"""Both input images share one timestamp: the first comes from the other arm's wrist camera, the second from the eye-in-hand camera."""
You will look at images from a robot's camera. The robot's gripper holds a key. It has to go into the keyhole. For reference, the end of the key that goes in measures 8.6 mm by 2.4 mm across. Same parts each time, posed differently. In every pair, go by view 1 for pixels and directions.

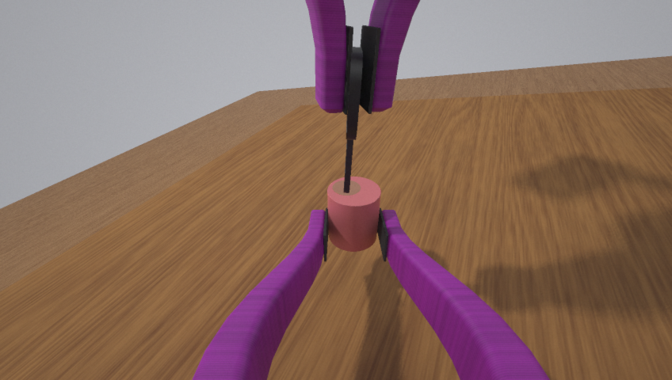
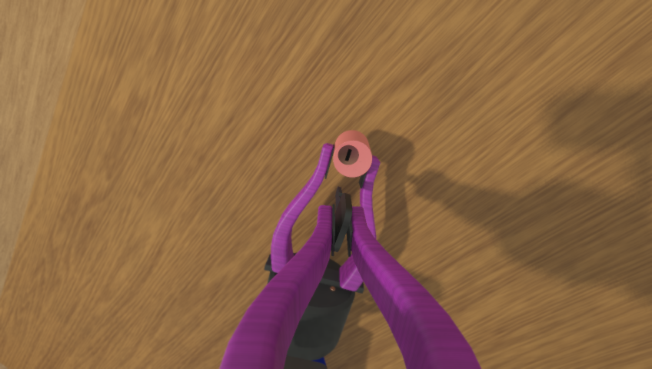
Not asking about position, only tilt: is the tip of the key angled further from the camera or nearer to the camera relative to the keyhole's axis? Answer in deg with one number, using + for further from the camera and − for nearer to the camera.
0

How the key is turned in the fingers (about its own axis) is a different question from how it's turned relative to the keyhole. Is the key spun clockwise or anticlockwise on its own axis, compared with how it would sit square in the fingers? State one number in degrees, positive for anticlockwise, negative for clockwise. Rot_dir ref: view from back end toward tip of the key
-15

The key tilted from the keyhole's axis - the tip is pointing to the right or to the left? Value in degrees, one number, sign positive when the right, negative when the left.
-3

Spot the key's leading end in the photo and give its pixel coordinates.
(346, 191)

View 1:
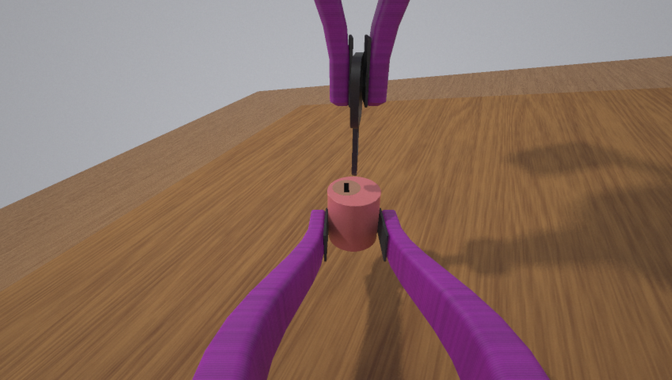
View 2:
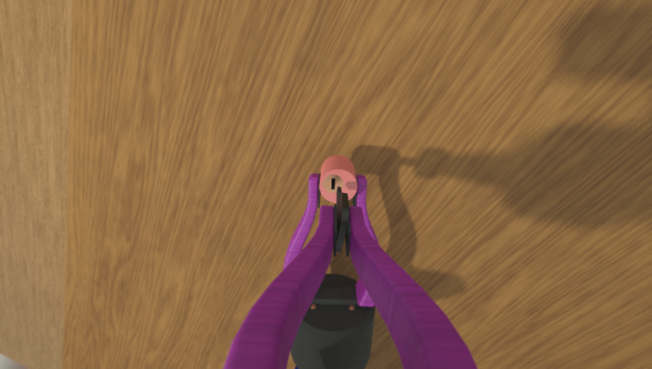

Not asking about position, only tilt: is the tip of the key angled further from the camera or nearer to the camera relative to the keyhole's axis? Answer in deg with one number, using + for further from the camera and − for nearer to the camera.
0

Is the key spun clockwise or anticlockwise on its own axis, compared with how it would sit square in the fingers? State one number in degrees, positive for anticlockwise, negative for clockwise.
-8

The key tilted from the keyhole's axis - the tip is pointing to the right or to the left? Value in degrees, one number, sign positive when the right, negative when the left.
0

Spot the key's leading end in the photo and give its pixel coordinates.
(354, 174)
